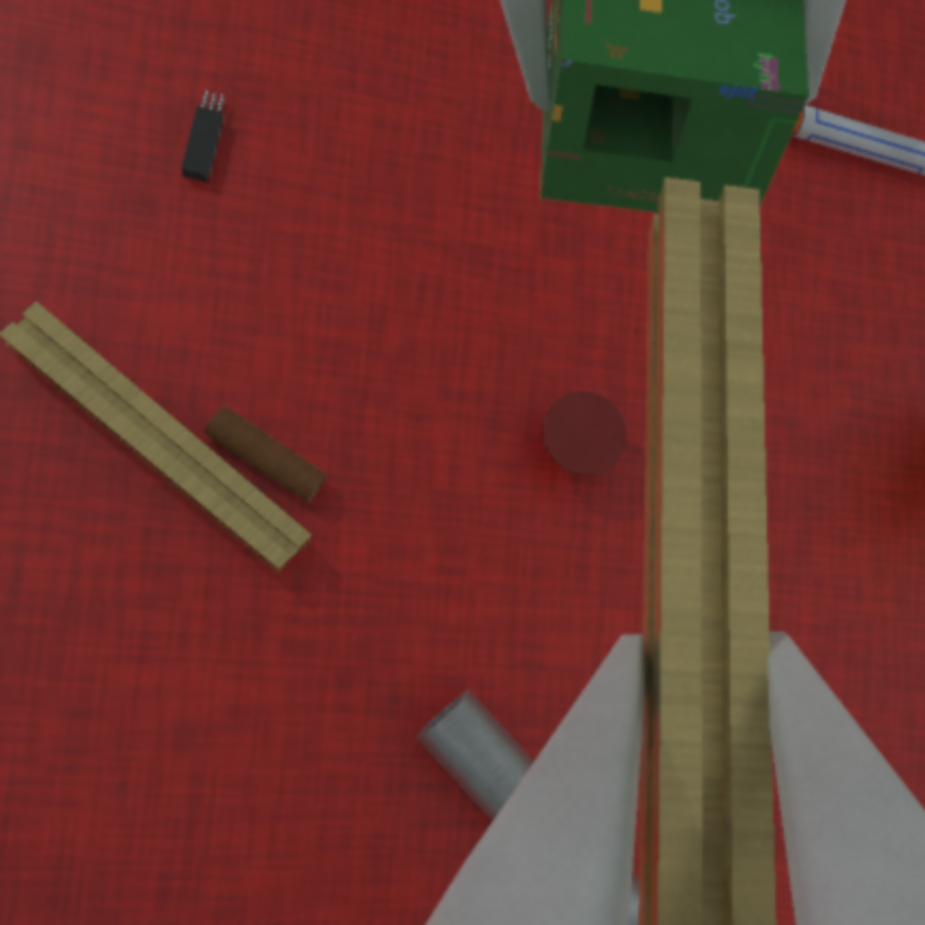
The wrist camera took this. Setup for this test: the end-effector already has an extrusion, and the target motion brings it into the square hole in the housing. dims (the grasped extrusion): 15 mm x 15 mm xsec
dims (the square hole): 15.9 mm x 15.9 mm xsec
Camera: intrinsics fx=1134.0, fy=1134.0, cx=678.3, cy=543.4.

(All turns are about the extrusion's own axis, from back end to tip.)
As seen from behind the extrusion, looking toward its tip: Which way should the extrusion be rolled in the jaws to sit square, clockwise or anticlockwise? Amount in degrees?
13 degrees anticlockwise
